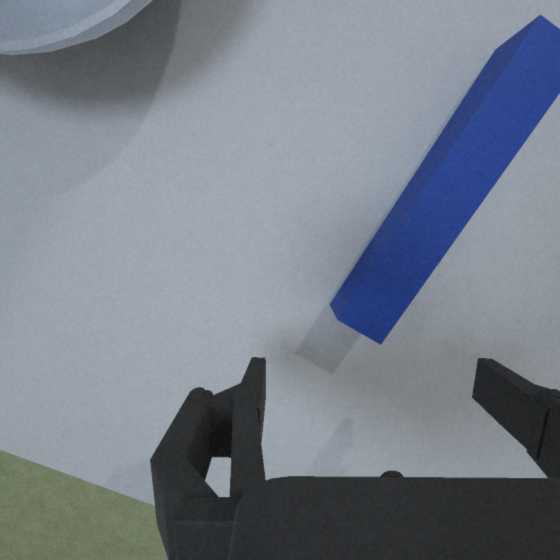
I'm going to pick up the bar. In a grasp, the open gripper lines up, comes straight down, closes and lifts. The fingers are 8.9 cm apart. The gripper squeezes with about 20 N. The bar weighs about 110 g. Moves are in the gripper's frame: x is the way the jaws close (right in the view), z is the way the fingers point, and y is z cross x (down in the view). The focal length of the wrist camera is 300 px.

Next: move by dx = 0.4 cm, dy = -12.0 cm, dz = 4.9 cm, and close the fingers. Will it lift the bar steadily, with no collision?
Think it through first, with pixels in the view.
Open fingertips: [277, 110] and [454, 109]
Their height above the table: 0.9 cm
Way in: a finger hits the bar at [474, 118].
Answer: No.

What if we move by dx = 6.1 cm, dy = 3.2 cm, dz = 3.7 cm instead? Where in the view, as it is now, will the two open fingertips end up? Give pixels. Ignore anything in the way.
[376, 395] and [534, 396]

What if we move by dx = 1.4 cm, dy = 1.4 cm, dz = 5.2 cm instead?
[293, 352] and [440, 353]

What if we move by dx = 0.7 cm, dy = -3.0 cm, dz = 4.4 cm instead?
[282, 284] and [445, 285]

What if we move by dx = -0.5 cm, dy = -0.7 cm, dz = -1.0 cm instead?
[252, 375] and [481, 376]
